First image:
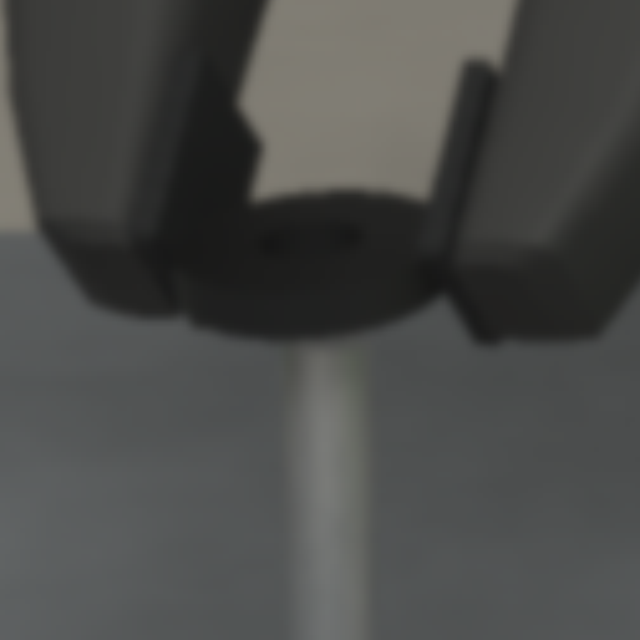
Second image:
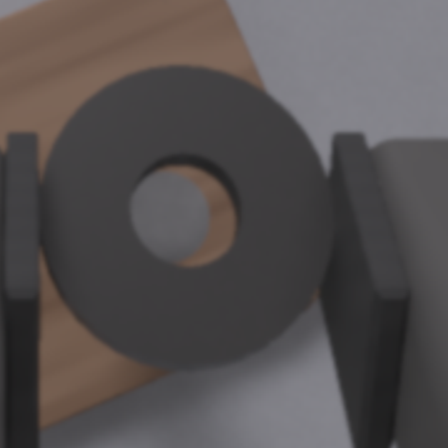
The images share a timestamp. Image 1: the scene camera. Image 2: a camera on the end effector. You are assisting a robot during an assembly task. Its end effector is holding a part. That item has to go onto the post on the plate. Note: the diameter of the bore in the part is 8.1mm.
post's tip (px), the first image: (326, 342)
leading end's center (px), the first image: (316, 289)
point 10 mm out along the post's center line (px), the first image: (324, 215)
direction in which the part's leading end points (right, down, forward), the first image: [0.11, 0.89, 0.43]
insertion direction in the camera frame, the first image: [0.02, 0.97, 0.26]
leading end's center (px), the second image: (181, 220)
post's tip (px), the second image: (165, 217)
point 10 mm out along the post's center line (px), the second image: (176, 218)
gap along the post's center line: 0.4 cm
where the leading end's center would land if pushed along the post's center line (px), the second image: (176, 219)
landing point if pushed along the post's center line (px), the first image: (317, 341)

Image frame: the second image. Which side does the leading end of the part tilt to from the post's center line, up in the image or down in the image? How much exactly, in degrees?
12 degrees down

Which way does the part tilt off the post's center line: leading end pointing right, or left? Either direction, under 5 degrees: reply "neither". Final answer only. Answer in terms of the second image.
neither

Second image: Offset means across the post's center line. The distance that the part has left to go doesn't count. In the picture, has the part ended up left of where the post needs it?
No

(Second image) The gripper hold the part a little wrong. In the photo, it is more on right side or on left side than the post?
Right side

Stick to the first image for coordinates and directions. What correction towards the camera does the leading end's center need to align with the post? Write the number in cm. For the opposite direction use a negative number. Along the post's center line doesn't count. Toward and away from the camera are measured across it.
0.0

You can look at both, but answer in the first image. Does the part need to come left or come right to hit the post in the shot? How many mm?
Right, 1 mm

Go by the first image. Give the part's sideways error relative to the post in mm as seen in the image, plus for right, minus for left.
-1 mm

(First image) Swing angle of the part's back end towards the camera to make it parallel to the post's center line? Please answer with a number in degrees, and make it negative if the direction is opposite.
-11

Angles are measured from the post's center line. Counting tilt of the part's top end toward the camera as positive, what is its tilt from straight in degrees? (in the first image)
11°
